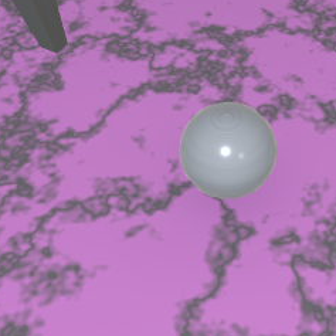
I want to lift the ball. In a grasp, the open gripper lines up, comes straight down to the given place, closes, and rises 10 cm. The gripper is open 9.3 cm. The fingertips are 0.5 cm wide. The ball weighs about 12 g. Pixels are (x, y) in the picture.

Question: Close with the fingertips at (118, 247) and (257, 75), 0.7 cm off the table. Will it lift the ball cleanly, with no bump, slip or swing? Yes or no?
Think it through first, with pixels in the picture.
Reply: Way in: clear.
The fingers overlap it by 2.1 cm from their tips.
They meet a corner or a slope.
That's too steep for friction to hold.
Answer: No
